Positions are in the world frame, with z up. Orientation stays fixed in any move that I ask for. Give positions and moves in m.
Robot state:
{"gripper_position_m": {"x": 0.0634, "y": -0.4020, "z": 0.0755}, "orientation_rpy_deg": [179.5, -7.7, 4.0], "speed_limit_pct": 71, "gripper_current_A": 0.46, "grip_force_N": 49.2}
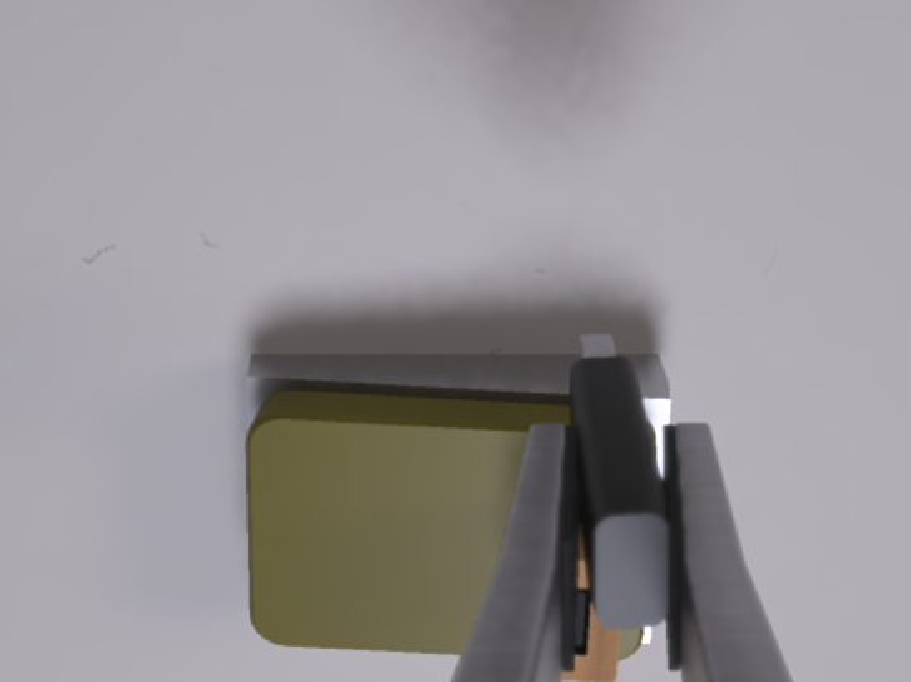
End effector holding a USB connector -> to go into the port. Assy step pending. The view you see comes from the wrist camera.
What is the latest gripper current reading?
0.46 A
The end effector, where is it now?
{"x": 0.0634, "y": -0.4020, "z": 0.0755}
